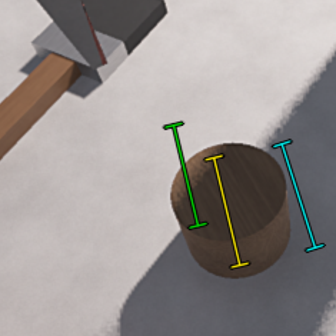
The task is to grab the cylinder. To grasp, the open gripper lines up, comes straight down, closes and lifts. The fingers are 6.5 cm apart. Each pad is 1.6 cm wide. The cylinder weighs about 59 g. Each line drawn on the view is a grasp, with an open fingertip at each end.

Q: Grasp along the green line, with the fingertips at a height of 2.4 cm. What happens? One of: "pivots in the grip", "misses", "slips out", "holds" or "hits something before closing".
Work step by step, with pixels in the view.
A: Open fingertips: (173, 125) and (198, 225)
Way in: a finger hits the cylinder at (176, 215).
Answer: hits something before closing
